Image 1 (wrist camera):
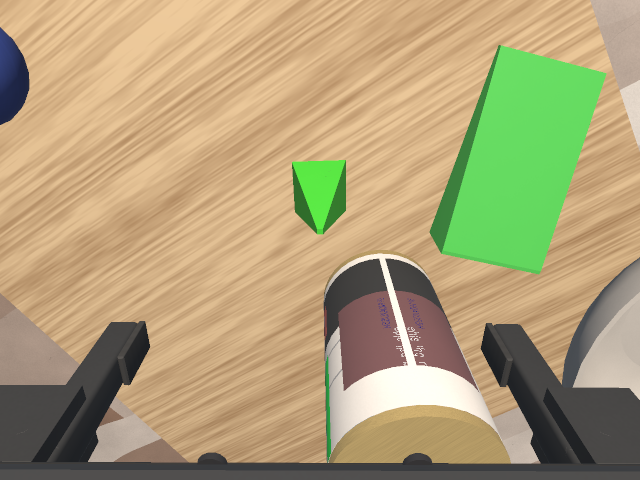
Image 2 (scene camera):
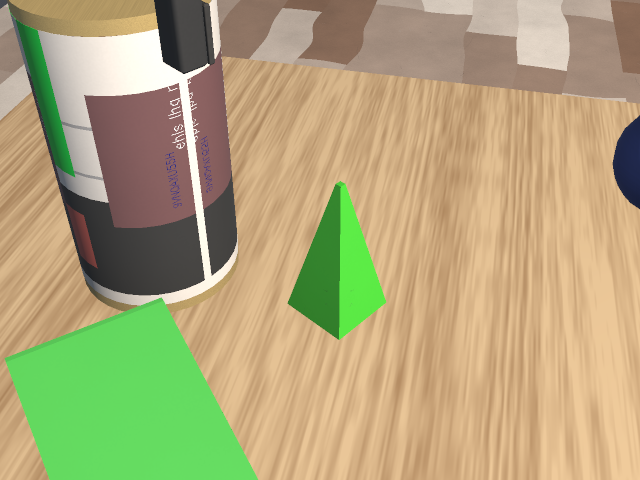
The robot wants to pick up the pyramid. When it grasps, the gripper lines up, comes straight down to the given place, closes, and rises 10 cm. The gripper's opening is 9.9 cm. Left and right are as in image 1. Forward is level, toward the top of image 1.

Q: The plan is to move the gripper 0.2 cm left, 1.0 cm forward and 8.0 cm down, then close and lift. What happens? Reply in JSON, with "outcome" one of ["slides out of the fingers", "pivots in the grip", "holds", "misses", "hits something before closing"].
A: {"outcome": "holds"}

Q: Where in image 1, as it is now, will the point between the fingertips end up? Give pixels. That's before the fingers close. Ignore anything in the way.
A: [313, 206]

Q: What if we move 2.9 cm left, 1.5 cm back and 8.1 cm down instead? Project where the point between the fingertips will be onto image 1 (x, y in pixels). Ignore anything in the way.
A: [256, 254]

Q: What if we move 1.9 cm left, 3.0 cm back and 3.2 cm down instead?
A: [266, 346]
